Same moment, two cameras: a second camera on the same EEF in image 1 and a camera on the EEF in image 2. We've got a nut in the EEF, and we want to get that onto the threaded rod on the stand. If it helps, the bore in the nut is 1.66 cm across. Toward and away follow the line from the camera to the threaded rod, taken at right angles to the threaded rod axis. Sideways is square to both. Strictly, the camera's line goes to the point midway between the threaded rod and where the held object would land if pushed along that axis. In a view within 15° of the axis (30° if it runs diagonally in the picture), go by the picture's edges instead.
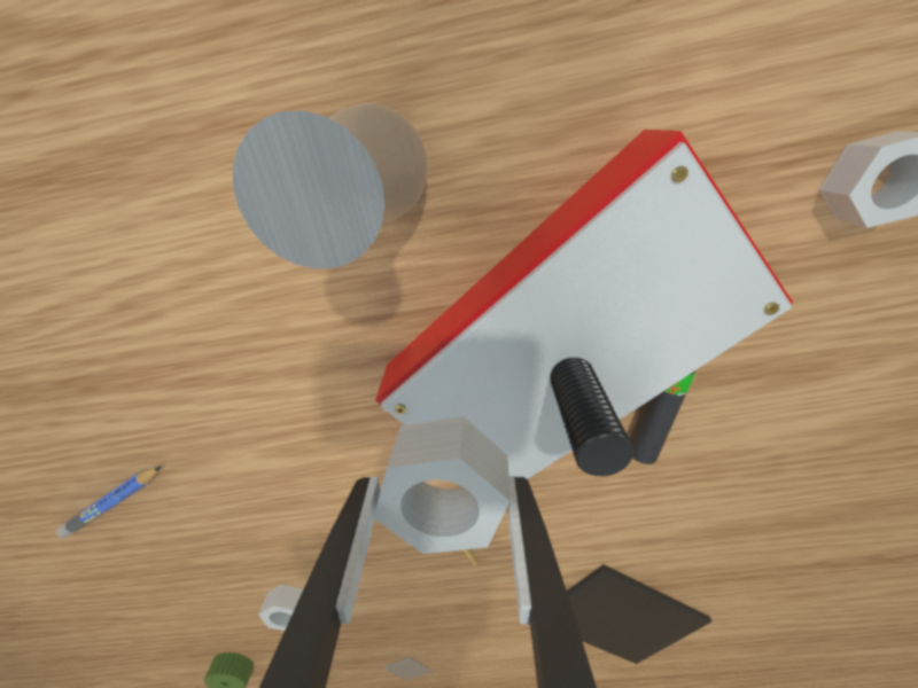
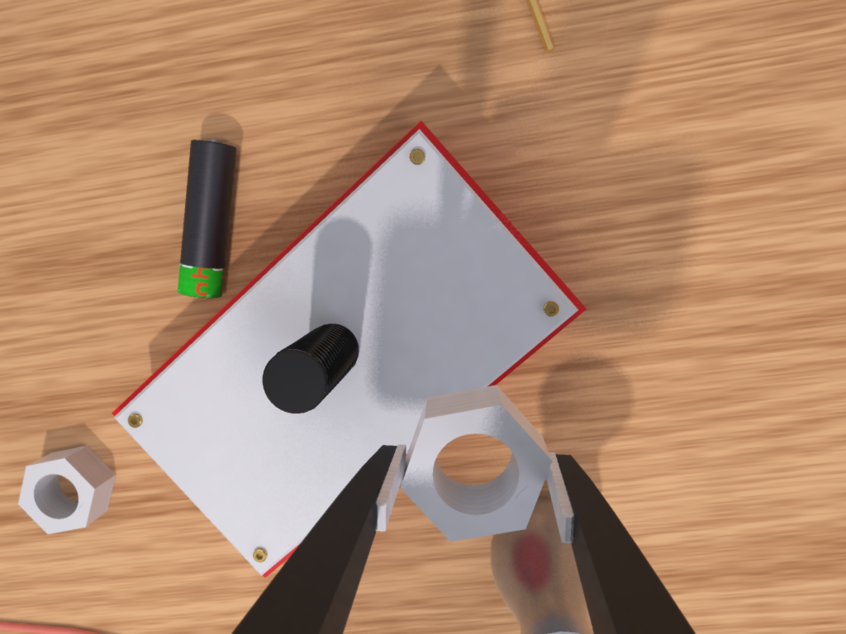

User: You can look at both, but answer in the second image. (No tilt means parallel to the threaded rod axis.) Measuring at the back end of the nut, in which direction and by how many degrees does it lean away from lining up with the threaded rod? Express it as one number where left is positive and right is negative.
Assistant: -3.7°

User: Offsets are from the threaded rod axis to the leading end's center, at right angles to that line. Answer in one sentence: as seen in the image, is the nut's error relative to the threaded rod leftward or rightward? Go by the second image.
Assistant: Its error is rightward.

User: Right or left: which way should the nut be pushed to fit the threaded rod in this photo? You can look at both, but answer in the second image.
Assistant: It should be pushed to the left.

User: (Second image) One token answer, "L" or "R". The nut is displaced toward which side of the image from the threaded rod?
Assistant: R
